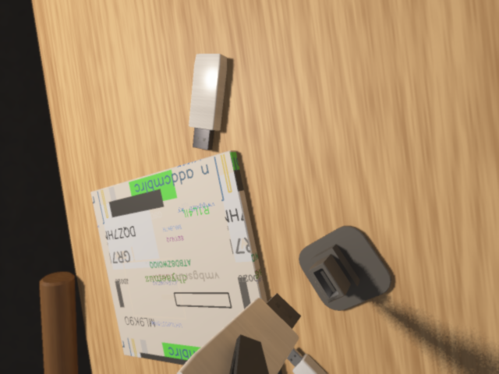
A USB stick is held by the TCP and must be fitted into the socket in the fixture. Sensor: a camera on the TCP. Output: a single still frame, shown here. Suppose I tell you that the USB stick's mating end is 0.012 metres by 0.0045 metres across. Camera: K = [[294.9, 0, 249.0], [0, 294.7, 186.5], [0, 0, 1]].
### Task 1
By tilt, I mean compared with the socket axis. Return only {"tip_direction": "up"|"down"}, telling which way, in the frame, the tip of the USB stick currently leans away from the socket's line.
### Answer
{"tip_direction": "down"}

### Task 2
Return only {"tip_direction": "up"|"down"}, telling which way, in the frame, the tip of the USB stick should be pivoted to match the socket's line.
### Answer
{"tip_direction": "up"}

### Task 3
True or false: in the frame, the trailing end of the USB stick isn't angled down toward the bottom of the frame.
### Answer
True

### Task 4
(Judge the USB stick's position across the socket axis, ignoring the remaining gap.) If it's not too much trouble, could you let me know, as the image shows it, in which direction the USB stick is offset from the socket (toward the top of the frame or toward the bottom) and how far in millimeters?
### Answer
Toward the bottom of the frame, 3 mm

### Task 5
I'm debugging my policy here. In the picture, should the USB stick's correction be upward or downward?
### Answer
Upward

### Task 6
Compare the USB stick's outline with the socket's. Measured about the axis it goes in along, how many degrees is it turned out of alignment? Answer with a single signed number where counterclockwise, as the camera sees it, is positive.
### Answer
+20 degrees

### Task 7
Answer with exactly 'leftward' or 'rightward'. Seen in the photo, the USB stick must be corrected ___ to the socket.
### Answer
rightward

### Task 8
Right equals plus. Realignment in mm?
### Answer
9 mm

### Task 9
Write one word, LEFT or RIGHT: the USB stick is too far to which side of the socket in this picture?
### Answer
LEFT
